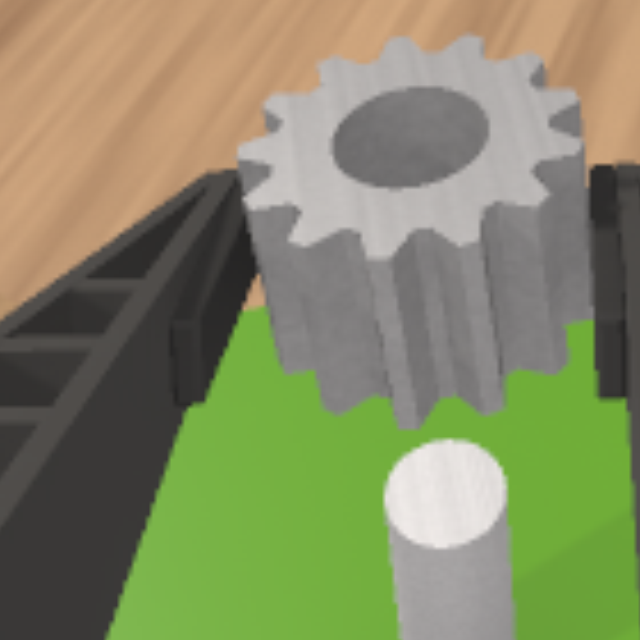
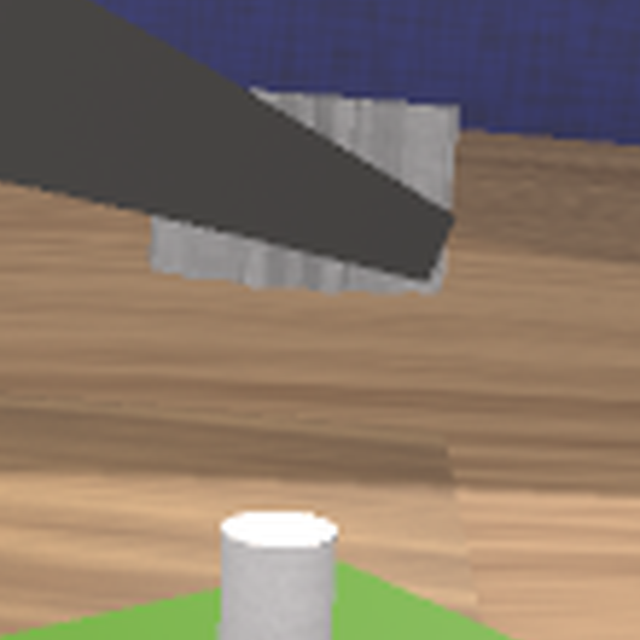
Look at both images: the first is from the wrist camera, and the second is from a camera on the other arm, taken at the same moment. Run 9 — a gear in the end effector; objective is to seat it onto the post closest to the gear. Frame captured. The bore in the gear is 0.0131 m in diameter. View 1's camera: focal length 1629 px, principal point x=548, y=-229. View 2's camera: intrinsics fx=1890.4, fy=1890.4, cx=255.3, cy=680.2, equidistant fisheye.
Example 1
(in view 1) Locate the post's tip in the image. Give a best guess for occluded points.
x=445, y=492
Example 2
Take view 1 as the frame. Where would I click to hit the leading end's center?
x=436, y=296
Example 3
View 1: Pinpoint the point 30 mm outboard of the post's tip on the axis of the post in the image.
x=425, y=266
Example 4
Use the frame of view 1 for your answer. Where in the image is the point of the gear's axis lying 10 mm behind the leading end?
x=421, y=206
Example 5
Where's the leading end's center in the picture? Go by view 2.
x=295, y=276
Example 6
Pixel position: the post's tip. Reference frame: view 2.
x=279, y=528
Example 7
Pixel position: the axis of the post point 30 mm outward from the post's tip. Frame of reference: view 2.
x=289, y=233
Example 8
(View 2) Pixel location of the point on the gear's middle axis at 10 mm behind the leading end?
x=303, y=173
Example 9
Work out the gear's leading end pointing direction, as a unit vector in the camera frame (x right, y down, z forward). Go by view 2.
[-0.07, 0.95, 0.30]
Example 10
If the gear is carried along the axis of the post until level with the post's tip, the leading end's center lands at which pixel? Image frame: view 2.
x=286, y=529
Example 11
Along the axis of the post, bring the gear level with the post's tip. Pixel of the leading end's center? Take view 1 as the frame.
x=452, y=487
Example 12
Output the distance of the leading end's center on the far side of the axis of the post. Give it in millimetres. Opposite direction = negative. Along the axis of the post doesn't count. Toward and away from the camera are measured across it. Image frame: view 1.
0
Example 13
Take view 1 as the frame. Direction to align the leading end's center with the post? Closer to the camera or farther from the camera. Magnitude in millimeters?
0 mm
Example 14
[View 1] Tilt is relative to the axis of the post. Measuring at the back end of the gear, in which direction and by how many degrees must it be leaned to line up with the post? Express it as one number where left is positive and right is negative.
-3.1°
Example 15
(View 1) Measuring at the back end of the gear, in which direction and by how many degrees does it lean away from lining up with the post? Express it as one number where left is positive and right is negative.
+3.1°
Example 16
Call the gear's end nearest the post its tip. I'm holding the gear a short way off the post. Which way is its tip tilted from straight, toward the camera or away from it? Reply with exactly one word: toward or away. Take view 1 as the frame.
toward
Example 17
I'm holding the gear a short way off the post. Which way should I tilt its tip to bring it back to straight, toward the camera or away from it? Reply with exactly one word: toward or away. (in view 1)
away
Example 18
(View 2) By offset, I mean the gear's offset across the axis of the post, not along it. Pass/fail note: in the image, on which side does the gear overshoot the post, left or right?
Right
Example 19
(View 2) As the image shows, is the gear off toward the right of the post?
Yes
